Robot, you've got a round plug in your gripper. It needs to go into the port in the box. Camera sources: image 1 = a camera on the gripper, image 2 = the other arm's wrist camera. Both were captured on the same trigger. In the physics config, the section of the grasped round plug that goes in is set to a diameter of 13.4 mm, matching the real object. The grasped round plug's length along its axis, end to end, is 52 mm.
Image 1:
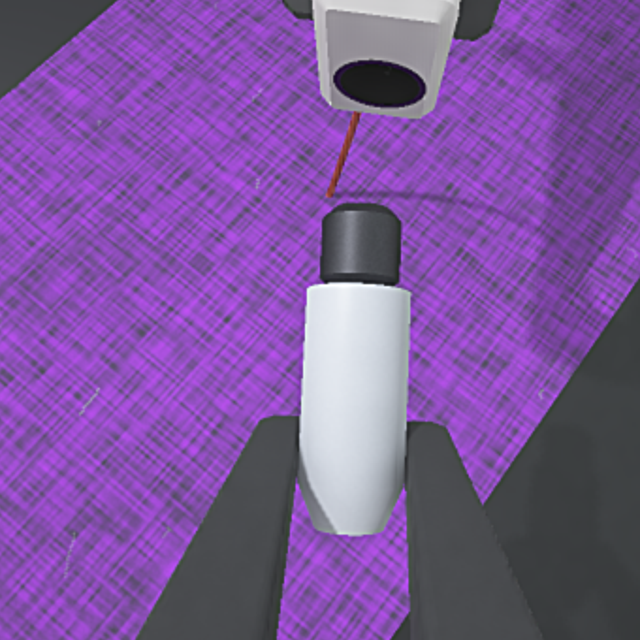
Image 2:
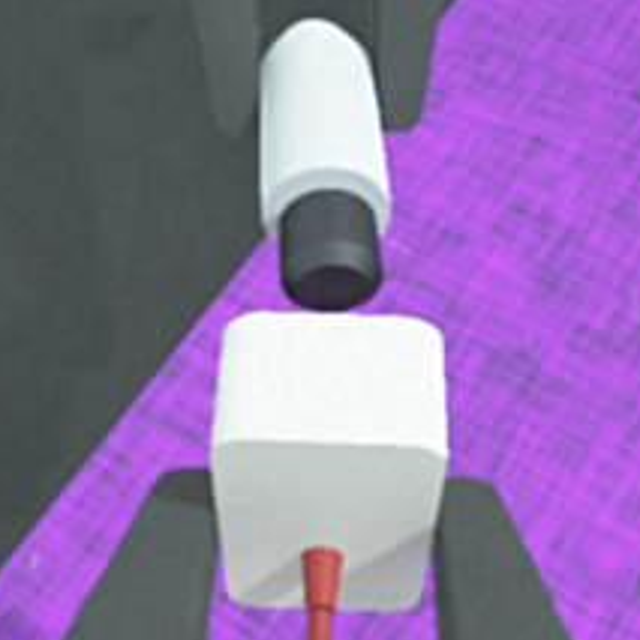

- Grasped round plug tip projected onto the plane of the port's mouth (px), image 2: (327, 434)
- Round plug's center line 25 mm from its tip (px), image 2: (322, 162)
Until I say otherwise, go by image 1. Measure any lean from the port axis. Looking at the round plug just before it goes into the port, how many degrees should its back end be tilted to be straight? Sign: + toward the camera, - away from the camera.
+3°
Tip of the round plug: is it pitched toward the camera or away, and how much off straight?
Toward, 3°
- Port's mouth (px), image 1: (379, 85)
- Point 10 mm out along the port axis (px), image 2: (329, 356)
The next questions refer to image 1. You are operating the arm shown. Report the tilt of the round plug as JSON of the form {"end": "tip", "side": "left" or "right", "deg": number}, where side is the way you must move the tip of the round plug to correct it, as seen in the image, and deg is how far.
{"end": "tip", "side": "right", "deg": 5}
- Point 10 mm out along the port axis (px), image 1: (372, 140)
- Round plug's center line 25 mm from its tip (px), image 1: (356, 357)
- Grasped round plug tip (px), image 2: (332, 290)
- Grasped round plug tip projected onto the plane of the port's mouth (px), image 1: (378, 90)
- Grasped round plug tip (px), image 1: (362, 209)
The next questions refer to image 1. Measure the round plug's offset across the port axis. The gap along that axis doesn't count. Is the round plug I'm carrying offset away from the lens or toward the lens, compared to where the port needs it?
It's offset away from the lens.
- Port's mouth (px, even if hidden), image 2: (326, 425)
